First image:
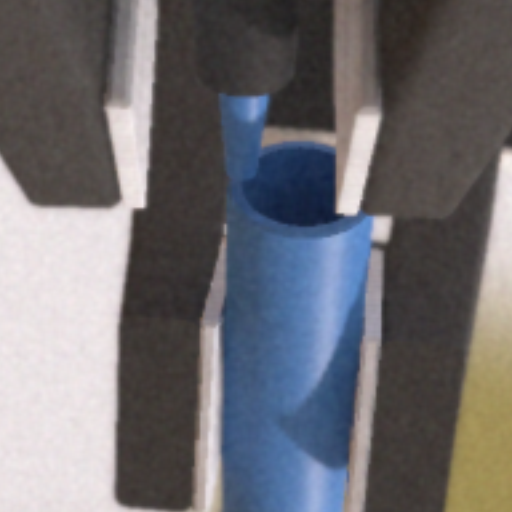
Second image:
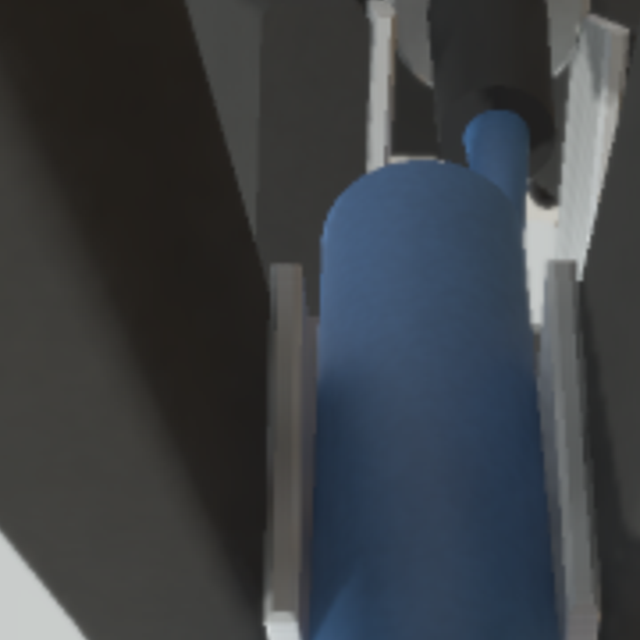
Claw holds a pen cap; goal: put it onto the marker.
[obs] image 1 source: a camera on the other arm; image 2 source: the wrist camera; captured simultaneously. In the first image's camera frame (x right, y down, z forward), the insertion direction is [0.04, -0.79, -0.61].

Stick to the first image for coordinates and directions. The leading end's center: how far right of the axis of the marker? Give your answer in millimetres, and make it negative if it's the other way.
5.2
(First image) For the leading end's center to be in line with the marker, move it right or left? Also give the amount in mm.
left, 5.2 mm
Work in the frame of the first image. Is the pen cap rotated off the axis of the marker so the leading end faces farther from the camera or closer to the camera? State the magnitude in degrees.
0 degrees
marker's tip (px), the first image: (241, 170)
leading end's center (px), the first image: (302, 185)
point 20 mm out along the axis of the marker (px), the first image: (236, 334)
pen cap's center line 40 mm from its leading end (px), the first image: (283, 480)
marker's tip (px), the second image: (504, 233)
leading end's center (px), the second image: (423, 243)
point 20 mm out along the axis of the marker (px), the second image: (520, 445)
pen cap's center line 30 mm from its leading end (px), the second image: (432, 589)
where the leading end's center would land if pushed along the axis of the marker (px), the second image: (423, 230)
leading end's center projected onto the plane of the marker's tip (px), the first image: (302, 173)
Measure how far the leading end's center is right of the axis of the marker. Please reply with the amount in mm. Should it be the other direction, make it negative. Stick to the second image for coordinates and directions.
-5.2
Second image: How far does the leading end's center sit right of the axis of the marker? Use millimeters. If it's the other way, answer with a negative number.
-5.2
